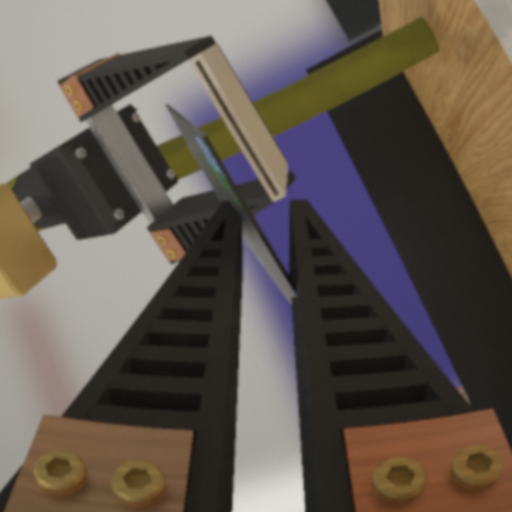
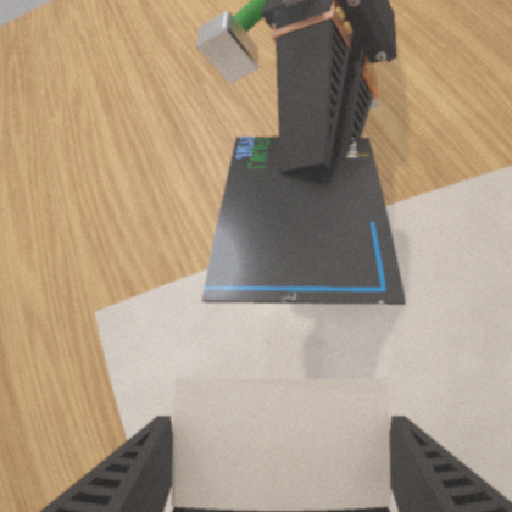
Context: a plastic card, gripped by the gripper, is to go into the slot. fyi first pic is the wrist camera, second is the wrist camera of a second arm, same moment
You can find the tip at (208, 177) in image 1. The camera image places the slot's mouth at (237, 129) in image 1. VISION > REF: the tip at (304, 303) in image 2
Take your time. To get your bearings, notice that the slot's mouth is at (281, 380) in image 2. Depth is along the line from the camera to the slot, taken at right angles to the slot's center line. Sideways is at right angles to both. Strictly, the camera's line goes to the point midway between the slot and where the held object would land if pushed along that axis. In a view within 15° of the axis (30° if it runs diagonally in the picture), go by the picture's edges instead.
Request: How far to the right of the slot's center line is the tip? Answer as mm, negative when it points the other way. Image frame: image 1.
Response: -2.0
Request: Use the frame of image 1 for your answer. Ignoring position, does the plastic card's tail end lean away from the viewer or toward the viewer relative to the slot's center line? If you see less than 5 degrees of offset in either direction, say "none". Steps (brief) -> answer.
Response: Tip at (208, 177)
50 mm back along its center line: (240, 218)
If it were straight, that would be at (172, 247)
The difference has a component of 49.5 px toward the viewer
At about 3.81 px/mm, that's 49.5 / 3.81 = 13.0 mm
Its tail end leans asin(13.0 / 50) = 15° that way, so its tip points away from the viewer
Answer: toward
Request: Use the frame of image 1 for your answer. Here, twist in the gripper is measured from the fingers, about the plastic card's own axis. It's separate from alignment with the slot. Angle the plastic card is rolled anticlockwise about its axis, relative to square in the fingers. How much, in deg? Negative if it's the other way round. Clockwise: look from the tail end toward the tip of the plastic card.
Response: +28
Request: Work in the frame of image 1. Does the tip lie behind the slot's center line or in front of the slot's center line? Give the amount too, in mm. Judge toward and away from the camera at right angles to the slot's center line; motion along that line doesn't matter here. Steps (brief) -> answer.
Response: Image 1: tip at (208, 177), slot at (237, 129)
Image 2: tip at (304, 303), slot at (281, 380)
Let g be the gap along the axis, d the offset away from image 1's camera, and s the offset to the right in image 1
s ≈ -2.0 mm
In image 1 it looks 17.8 mm out along the axis: 0.27 g + 0.96 d + 0.02 s = 17.8
In image 2 it looks 20.0 mm out along the axis: 0.99 g + 0.13 d - 0.09 s = 20.0
Solving: g = 18.3 mm, d = 13.4 mm
Answer: 13.4 mm behind
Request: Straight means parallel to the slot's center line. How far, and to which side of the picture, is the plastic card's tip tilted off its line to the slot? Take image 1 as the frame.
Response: 13° to the left
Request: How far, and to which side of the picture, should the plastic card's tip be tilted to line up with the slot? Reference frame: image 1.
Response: 13° to the right
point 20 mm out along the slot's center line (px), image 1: (230, 146)
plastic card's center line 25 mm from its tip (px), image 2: (303, 237)
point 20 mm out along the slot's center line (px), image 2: (281, 311)
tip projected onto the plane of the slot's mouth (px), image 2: (305, 372)
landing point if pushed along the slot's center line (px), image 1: (216, 160)
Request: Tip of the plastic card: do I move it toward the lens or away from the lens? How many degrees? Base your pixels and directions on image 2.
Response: Away from the lens, 20°
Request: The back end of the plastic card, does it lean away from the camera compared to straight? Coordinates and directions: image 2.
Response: Yes
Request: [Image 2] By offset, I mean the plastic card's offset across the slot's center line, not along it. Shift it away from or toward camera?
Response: Away
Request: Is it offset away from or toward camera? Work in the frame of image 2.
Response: Toward
